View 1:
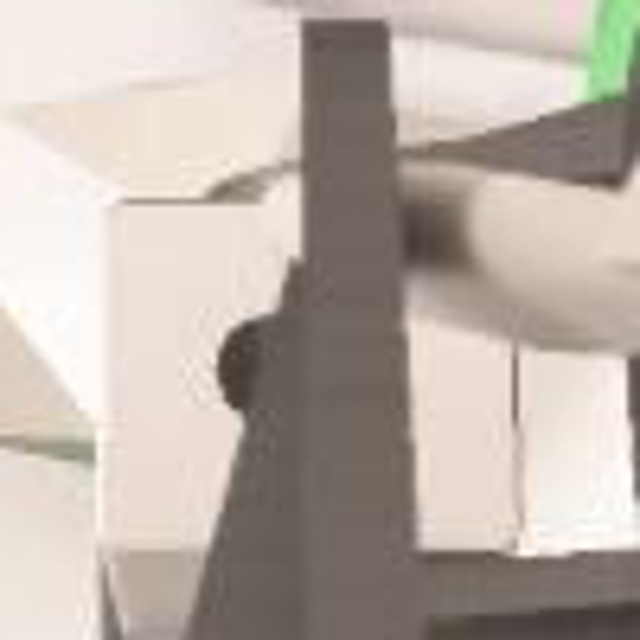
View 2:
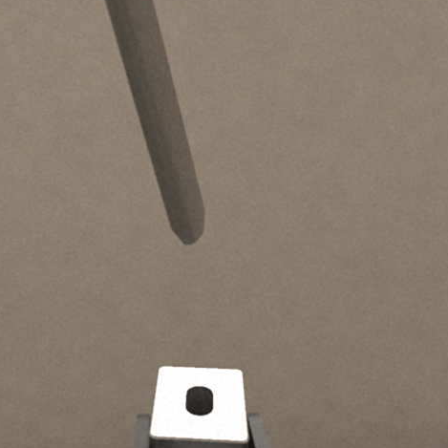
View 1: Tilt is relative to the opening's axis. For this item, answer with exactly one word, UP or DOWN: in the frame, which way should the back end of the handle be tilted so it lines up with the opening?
UP

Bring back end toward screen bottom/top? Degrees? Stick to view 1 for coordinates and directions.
Toward screen top, 14.7°

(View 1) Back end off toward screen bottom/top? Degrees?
Toward screen bottom, 14.7°

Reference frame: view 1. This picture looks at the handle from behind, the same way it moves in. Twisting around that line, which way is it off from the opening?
Clockwise.

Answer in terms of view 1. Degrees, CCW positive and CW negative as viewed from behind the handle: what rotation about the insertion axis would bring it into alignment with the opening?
26.9°

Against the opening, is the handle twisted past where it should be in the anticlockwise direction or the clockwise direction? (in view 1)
clockwise

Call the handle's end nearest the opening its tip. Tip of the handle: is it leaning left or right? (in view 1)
Left.

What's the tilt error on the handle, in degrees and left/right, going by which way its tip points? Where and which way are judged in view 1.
5.1° left

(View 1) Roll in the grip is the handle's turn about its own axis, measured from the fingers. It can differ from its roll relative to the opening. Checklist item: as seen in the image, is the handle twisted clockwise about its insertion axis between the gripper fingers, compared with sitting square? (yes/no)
Yes

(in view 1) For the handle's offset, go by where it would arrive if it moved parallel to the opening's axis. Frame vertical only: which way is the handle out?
Toward the bottom

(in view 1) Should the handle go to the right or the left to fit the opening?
It should go to the left.

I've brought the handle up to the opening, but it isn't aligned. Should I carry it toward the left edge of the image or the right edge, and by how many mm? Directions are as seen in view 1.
The left edge, 1.1 mm

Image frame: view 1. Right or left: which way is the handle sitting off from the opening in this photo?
right
